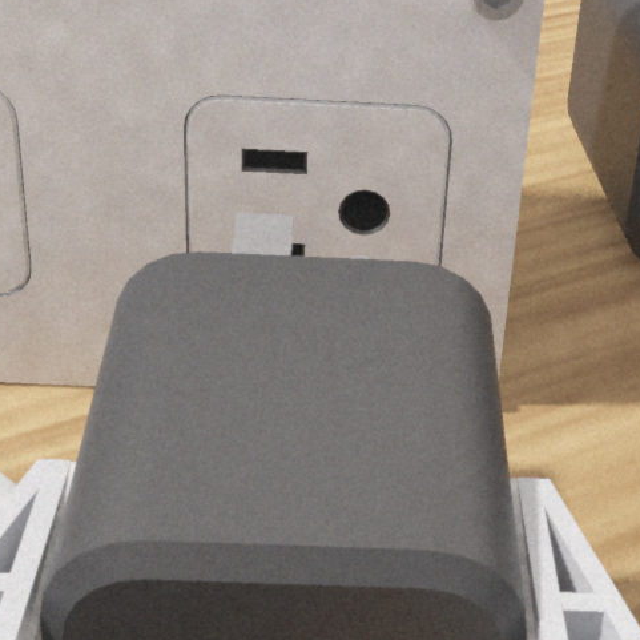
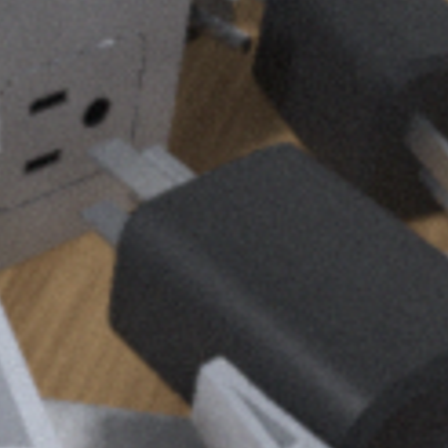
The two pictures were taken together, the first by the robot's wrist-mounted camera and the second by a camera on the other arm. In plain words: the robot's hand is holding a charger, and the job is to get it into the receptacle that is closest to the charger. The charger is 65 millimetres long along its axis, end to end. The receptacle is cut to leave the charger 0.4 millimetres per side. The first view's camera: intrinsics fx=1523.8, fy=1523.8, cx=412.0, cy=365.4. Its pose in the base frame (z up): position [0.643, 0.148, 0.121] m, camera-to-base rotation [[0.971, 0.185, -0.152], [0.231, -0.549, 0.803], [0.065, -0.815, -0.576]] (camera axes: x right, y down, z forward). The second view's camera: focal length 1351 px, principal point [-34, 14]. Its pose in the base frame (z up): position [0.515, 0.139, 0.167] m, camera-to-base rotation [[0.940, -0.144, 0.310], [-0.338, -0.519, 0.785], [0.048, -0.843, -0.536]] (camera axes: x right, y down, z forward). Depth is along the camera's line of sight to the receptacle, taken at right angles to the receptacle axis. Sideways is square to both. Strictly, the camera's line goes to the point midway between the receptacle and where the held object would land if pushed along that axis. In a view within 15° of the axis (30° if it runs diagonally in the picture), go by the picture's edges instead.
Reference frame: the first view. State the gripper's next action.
It's lined up and straight, so guide it straight in.
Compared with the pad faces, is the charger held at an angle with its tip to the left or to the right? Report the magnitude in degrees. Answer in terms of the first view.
0.1° left
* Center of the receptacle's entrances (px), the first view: [315, 210]
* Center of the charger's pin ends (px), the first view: [310, 268]
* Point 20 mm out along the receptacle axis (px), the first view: [310, 299]
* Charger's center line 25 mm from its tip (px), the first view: [301, 398]
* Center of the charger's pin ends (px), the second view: [120, 166]
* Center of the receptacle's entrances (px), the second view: [69, 123]
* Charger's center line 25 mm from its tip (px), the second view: [227, 256]
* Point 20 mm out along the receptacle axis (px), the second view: [146, 188]
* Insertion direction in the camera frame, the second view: [-0.56, -0.47, 0.68]
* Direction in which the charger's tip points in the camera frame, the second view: [-0.56, -0.46, 0.68]
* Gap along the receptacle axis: 1.4 cm
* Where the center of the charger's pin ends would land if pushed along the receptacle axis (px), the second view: [68, 122]
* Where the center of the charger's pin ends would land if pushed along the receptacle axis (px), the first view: [314, 208]
